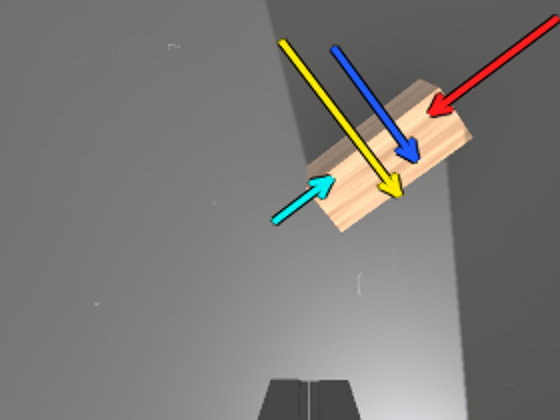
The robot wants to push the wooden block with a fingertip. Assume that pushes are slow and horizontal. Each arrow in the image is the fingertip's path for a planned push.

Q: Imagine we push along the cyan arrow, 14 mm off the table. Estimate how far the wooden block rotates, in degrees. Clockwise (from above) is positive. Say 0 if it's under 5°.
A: 0
